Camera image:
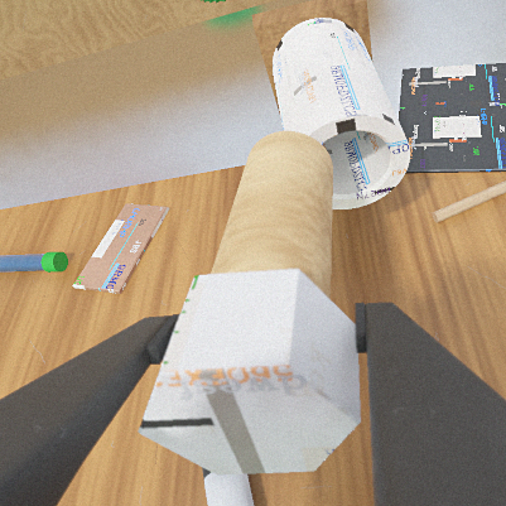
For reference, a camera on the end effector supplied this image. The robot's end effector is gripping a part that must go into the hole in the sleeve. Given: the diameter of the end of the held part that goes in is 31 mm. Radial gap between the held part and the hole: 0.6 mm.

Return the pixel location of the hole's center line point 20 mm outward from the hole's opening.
(362, 203)

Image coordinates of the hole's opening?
(351, 167)

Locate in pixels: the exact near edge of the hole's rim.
(345, 134)

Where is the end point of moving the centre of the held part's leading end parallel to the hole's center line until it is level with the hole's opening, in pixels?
(287, 156)

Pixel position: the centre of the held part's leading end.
(290, 170)

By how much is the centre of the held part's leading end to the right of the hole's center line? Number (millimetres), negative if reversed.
-23

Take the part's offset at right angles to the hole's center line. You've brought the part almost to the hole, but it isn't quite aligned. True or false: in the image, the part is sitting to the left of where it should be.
True

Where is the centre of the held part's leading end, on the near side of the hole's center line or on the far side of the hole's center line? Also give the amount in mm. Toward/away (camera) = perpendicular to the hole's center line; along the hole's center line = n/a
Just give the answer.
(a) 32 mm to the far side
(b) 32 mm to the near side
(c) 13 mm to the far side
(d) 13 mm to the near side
d

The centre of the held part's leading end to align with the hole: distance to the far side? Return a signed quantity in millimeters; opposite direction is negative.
13

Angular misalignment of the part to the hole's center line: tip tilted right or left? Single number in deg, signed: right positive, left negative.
9

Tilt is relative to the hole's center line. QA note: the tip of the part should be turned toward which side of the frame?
Left

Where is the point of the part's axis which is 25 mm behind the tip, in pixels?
(283, 211)

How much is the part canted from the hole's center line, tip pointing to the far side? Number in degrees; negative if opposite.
13

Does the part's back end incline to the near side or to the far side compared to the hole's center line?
Near side

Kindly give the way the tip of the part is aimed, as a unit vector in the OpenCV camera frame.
[0.00, -0.63, 0.78]
